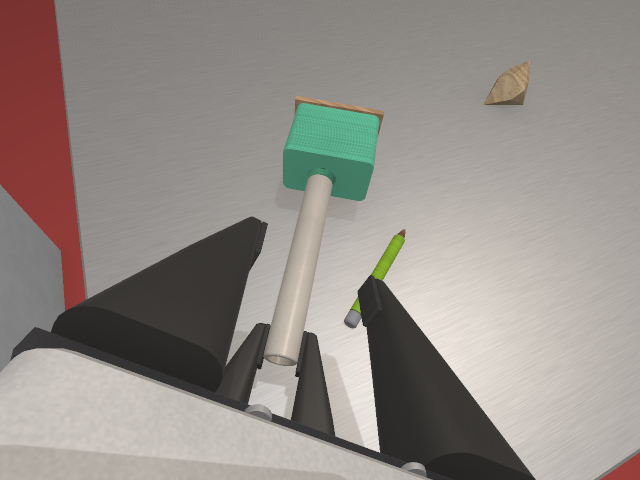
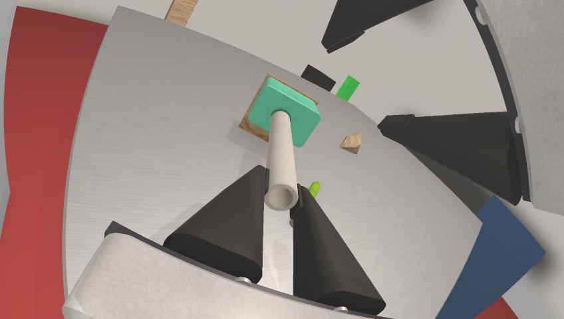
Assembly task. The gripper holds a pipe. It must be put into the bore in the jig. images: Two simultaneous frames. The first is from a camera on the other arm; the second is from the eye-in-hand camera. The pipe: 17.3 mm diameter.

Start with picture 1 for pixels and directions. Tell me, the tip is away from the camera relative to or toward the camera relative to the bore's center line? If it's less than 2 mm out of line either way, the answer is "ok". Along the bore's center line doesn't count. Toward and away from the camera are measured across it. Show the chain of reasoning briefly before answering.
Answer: Picture 1: tip at (319, 183), bore at (321, 178)
Picture 2: tip at (280, 120), bore at (280, 119)
Let g be the gap along the axis, d the offset away from picture 1's camera, and s the offset to the right in picture 1
s ≈ -0.3 mm
In picture 1 it looks 3.5 mm out along the axis: 0.73 g + 0.69 d = 3.5
In picture 2 it looks 0.0 mm across the axis (right is positive): -0.56 d + 0.83 s = 0.0
Solving: g = 5.2 mm, d = -0.4 mm
Answer: ok
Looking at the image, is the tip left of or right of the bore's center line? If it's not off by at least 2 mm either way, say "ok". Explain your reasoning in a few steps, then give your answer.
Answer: Tip at (319, 183), bore at (321, 178)
Gap along the axis ≈ 5.3 mm
Pushed straight in, it lands at (321, 178)
Its miss has a component of 0.5 px left
Scale that way ≈ 1.46 px/mm
Offset = 0.5 / 1.46 = 0.3 mm
Answer: ok
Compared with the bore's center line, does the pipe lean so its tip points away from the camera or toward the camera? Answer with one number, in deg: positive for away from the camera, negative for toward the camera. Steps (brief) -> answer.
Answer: Tip at (319, 183)
50 mm back along its center line: (306, 244)
If it were straight, that would be at (306, 244)
The difference has a component of 0.1 px away from the camera
At about 0.91 px/mm, that's 0.1 / 0.91 = 0.1 mm
Its tail end leans asin(0.1 / 50) = 0° that way
Answer: 0
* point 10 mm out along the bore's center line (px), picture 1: (319, 189)
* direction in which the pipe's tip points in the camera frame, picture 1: [0.17, -0.80, 0.57]
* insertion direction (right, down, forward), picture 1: [0.17, -0.80, 0.57]
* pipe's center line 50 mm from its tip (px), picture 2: (280, 141)
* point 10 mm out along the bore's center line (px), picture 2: (280, 122)
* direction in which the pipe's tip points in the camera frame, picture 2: [0.00, -0.47, 0.88]
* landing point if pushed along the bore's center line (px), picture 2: (280, 118)
